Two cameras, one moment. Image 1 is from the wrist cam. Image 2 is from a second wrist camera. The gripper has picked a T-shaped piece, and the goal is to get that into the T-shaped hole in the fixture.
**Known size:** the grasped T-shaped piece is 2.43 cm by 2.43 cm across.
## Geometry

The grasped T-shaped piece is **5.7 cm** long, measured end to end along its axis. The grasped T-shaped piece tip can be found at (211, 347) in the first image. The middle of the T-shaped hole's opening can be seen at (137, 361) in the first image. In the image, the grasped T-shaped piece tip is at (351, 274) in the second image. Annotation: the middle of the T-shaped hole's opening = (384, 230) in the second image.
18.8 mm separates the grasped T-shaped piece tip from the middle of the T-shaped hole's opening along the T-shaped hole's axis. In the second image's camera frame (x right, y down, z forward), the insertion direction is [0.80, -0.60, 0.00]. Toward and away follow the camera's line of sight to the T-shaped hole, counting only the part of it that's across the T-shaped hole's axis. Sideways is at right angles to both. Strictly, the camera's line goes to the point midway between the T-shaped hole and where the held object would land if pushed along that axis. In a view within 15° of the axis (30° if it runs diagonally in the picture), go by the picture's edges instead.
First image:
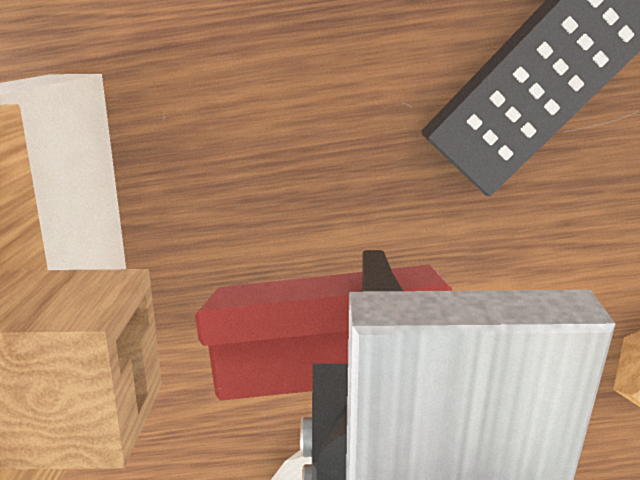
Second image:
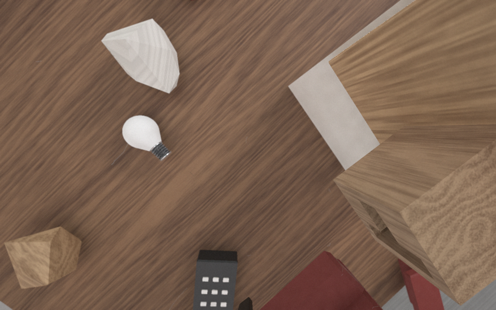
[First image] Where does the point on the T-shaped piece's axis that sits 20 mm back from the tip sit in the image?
(292, 338)
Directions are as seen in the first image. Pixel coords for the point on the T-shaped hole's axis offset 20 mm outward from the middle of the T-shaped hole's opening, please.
(218, 360)
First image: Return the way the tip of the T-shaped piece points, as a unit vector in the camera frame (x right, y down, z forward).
[-0.99, 0.11, 0.04]
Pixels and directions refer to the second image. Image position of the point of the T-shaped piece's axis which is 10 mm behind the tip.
(330, 293)
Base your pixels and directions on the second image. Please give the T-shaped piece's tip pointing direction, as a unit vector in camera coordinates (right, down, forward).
[0.73, -0.68, -0.02]
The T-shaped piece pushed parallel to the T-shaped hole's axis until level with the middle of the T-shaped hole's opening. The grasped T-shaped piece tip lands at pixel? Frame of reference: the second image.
(394, 242)
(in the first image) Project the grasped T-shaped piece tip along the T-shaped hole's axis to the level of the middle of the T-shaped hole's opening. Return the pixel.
(133, 347)
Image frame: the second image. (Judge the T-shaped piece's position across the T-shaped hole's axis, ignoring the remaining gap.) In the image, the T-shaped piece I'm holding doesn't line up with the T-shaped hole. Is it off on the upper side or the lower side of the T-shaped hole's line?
lower
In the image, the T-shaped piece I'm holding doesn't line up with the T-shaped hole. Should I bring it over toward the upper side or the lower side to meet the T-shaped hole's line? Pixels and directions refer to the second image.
upper
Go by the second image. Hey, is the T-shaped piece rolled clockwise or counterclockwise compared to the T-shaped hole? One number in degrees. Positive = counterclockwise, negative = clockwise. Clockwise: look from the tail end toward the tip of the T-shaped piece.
-11
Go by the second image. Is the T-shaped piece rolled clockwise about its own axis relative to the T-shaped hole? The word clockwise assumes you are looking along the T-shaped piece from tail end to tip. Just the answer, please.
Yes
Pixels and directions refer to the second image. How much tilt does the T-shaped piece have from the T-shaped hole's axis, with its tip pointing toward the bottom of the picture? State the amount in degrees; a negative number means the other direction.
-4
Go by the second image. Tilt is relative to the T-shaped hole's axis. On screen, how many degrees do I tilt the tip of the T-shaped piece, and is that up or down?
4°, down
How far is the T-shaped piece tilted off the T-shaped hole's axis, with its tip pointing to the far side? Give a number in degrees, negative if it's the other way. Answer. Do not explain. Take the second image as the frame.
-4
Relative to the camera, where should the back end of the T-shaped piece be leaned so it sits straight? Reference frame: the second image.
Toward the camera
